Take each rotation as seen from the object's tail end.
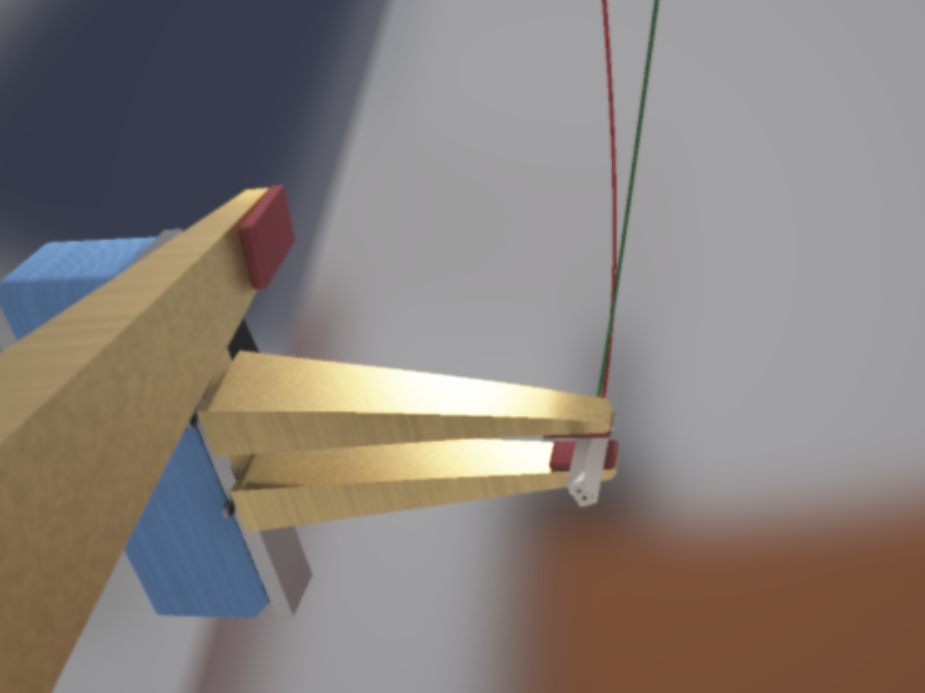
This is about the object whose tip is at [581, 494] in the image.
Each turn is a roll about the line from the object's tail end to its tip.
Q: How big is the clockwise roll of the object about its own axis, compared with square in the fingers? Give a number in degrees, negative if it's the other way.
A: 21
